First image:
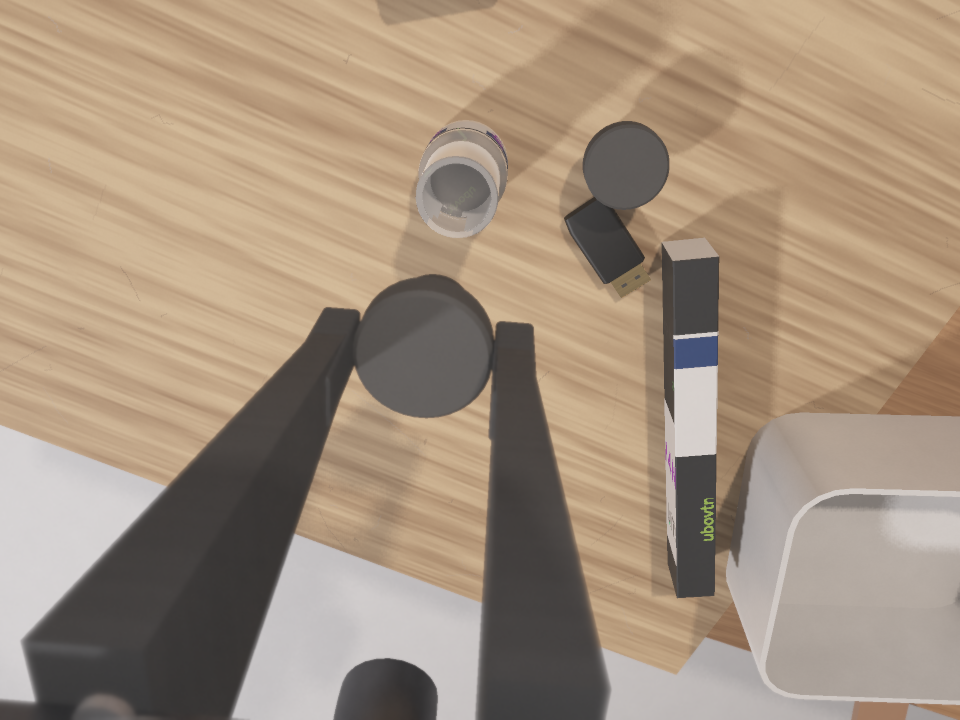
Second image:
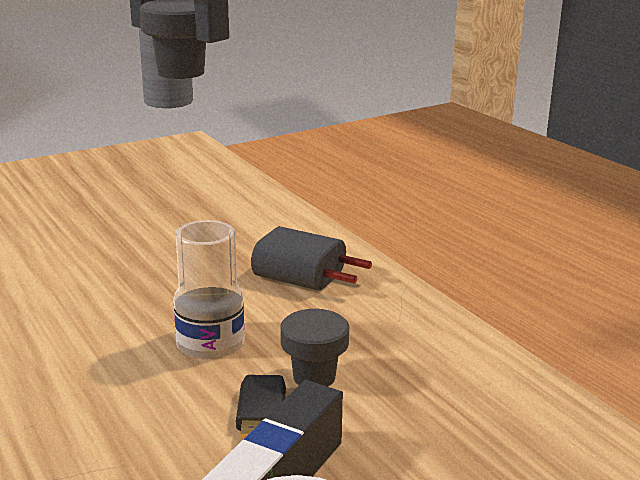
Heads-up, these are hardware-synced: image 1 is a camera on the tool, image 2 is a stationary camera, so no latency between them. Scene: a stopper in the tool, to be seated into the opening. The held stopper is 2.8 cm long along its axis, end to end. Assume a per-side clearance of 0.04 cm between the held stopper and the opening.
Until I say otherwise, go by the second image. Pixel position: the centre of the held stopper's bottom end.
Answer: (181,72)
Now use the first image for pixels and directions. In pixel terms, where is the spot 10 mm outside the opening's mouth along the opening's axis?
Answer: (454,205)
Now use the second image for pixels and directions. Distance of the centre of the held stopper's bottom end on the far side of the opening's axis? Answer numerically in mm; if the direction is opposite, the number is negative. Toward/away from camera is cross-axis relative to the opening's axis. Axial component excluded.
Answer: -6.3
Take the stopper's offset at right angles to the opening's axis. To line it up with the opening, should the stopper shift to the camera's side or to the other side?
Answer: the other side
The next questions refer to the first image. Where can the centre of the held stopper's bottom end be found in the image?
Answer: (434,310)
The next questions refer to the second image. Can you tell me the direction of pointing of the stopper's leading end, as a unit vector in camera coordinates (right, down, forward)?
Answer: [-0.01, 0.91, 0.42]
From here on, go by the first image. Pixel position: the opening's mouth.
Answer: (456,198)
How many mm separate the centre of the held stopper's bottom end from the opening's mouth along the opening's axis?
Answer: 74.9 mm
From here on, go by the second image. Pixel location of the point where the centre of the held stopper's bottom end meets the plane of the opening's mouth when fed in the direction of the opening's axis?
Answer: (190,238)
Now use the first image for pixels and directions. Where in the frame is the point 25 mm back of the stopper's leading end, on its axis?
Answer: (423,353)
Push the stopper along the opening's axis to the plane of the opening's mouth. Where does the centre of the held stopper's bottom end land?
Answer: (454,226)
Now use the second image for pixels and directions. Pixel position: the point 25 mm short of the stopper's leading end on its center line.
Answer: (177,11)
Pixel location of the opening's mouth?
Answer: (205,231)
